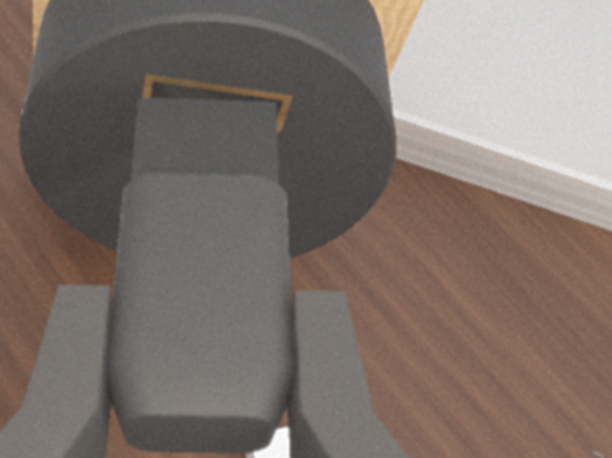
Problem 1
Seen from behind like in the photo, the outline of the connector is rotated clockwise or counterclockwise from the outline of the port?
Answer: counterclockwise
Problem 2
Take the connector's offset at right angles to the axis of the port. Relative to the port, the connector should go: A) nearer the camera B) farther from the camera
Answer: B
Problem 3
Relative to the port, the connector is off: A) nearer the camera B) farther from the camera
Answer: A
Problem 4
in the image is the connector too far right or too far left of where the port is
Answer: too far left
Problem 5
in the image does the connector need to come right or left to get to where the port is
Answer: right
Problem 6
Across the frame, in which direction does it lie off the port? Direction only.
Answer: left
